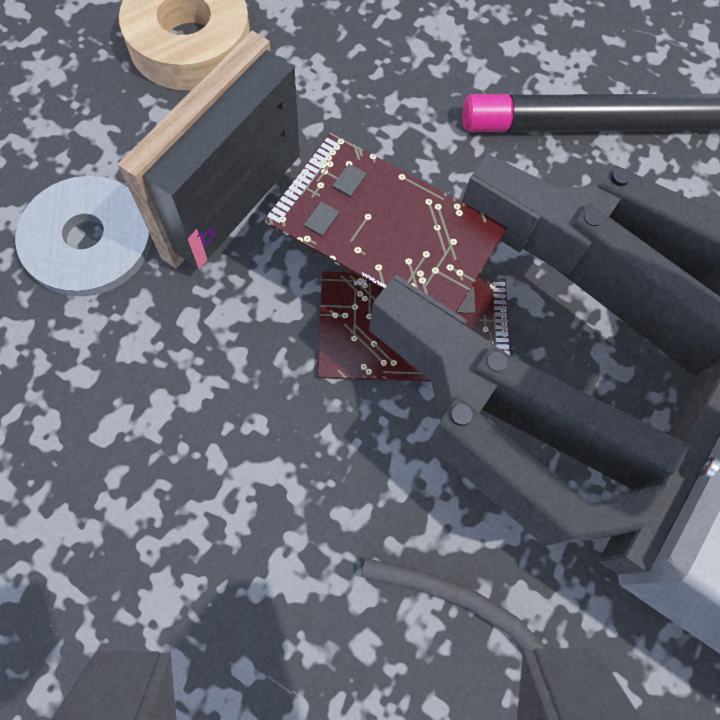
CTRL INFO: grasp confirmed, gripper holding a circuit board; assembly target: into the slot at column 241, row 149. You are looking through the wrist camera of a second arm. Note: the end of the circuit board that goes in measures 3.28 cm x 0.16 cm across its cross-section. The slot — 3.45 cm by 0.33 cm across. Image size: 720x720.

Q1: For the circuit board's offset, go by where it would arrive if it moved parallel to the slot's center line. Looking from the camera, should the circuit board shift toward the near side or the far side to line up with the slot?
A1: Near side
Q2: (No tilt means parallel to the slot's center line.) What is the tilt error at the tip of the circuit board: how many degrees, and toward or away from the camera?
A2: 2° toward the camera
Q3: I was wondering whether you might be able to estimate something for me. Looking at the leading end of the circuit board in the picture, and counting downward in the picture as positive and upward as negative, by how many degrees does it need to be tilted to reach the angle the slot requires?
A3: -3°
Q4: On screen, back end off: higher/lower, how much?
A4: Higher, 3°
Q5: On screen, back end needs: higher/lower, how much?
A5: Lower, 3°
